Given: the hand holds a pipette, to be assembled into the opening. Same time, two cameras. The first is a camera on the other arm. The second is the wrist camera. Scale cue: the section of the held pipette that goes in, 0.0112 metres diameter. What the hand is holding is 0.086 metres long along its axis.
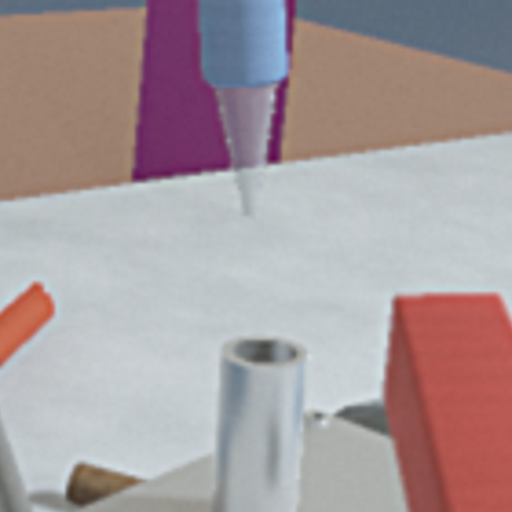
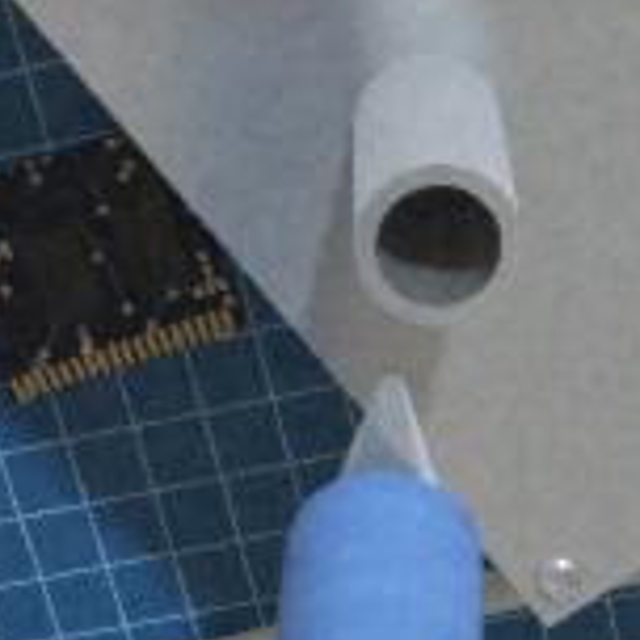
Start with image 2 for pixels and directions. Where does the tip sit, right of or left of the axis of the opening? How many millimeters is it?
5.1 mm left
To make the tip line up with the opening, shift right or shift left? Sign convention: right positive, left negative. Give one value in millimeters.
5.1
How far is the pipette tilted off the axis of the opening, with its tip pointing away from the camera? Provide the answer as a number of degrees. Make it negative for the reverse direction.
-5
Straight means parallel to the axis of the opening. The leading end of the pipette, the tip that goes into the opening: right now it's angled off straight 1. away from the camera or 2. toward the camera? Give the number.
2
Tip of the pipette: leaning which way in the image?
Right
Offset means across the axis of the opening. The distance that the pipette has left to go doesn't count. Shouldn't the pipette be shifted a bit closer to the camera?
Yes
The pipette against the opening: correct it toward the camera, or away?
toward the camera
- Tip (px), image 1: (250, 215)
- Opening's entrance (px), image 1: (264, 351)
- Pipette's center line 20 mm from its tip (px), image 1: (246, 108)
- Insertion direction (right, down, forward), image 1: [-0.02, 0.94, 0.33]
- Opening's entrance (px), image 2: (438, 246)
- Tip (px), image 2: (391, 386)
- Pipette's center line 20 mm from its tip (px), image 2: (385, 512)
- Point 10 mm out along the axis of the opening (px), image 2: (442, 287)
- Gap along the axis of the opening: 24.9 mm
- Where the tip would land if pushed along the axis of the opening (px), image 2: (387, 276)
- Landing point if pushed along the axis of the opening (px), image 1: (243, 342)
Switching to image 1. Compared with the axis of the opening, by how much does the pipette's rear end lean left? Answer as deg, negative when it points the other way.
5
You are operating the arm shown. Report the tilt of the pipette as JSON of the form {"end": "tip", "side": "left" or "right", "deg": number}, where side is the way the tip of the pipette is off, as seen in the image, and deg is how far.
{"end": "tip", "side": "right", "deg": 5}
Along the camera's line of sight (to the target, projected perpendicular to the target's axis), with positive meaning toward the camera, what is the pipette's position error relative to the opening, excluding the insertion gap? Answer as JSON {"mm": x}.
{"mm": -4.1}
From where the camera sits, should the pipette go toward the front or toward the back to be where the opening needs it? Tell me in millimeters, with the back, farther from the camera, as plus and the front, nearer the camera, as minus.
-4.1 mm
